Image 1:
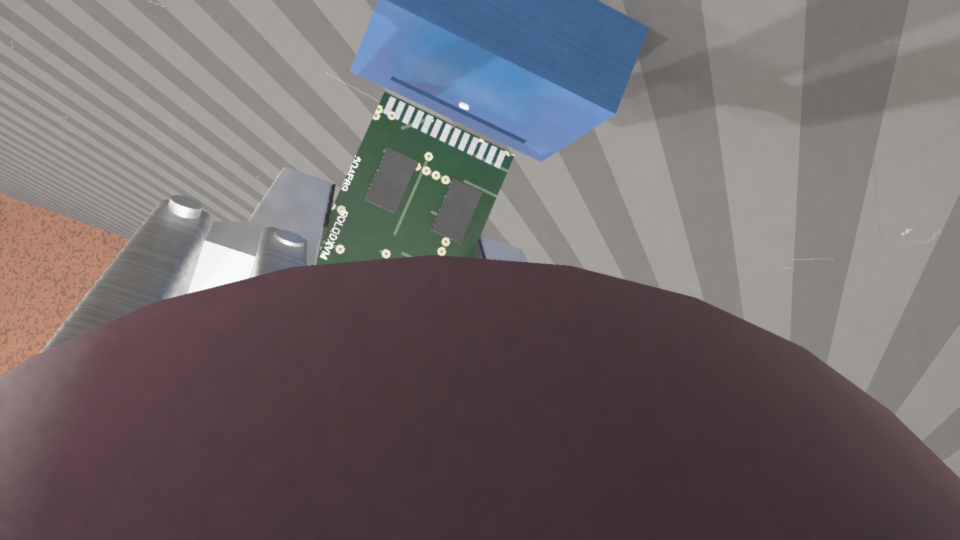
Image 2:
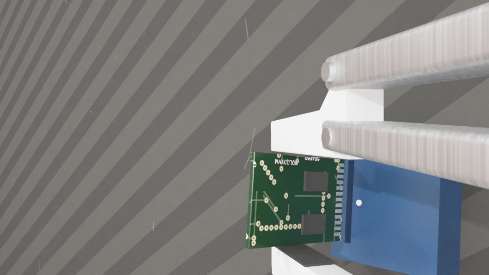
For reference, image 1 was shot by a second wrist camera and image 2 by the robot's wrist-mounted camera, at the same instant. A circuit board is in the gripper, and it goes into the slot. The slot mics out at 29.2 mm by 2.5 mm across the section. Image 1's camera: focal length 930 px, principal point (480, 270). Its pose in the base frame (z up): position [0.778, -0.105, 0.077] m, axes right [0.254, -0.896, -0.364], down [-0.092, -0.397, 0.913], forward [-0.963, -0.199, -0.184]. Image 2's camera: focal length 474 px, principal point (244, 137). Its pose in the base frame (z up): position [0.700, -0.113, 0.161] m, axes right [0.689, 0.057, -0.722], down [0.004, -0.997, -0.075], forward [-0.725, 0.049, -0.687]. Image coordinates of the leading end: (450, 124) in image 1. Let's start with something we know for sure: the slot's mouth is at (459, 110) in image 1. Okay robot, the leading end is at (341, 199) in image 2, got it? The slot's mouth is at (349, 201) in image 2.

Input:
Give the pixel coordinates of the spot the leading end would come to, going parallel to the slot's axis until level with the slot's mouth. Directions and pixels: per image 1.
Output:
(455, 111)
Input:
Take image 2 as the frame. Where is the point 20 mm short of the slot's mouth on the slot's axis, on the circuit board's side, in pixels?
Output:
(314, 202)
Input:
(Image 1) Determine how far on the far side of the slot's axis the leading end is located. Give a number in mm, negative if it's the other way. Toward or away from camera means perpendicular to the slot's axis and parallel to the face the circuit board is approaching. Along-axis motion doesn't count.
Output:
1.5
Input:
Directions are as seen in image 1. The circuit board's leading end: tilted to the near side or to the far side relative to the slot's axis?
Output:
near side
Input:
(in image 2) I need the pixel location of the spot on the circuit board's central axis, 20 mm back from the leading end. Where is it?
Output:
(302, 199)
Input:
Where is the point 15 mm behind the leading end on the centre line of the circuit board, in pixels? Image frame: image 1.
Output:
(420, 192)
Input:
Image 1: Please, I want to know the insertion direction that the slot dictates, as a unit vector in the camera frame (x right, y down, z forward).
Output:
[0.36, -0.91, 0.18]
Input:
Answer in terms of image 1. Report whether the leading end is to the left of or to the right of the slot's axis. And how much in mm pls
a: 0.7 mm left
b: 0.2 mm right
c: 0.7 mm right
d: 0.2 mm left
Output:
a
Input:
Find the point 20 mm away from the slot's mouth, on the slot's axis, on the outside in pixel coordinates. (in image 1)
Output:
(421, 202)
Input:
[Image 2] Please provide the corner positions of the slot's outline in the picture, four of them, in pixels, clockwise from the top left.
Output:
(348, 160), (354, 160), (350, 243), (344, 242)
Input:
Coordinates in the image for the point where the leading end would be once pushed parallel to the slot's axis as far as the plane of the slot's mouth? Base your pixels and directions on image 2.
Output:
(345, 199)
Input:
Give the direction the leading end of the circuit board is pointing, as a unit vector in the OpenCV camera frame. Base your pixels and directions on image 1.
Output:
[0.38, -0.91, 0.13]
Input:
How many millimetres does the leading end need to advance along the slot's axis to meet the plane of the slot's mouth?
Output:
2.8 mm
